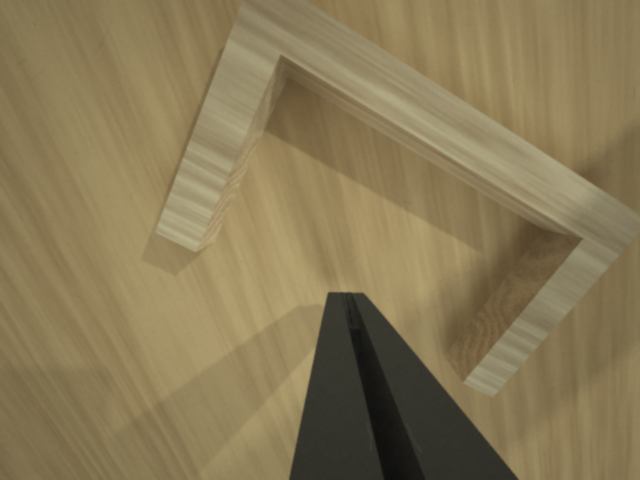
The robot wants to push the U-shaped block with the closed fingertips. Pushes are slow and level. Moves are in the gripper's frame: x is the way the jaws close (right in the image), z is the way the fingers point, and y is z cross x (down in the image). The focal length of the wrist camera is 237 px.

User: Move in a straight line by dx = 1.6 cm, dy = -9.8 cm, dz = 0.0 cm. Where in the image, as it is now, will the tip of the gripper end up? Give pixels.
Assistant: (405, 32)

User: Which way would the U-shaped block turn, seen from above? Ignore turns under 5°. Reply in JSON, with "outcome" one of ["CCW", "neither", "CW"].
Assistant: {"outcome": "CW"}

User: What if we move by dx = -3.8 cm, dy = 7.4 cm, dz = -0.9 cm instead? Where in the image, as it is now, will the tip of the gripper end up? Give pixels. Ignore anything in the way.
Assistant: (258, 460)

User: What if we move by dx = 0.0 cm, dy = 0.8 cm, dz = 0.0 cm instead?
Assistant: (344, 323)

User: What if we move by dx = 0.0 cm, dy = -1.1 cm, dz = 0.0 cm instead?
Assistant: (345, 281)

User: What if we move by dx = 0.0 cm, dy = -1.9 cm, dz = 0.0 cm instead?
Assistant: (346, 263)
